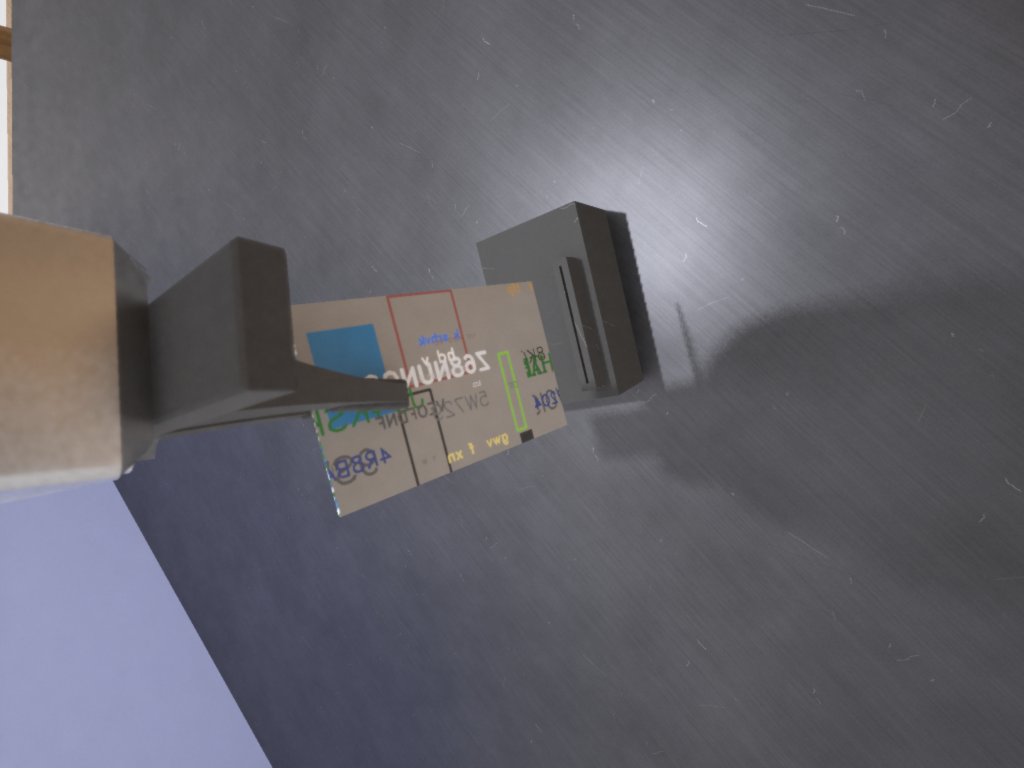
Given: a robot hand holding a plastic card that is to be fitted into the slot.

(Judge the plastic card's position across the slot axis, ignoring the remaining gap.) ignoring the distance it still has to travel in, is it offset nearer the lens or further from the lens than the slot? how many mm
nearer the lens, 8 mm
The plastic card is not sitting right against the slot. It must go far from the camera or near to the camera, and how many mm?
Far from the camera, by 8 mm.
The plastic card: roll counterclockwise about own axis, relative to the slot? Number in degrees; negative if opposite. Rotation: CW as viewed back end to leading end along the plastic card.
1.5
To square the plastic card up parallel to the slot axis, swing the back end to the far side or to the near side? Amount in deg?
Near side, 15.3°
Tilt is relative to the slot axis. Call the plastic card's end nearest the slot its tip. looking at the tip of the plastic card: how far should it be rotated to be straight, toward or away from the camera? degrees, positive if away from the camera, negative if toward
+15.3°
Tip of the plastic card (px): [549, 353]
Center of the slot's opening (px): [574, 325]
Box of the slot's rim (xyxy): [559, 267, 588, 381]
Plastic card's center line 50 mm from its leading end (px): [433, 382]
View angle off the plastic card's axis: 44.7°
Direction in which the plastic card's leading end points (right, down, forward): [0.74, -0.21, 0.64]
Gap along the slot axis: 43 mm
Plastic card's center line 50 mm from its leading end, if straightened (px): [464, 378]
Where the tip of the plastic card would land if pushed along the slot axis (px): [595, 339]
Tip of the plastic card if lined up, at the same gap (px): [524, 335]
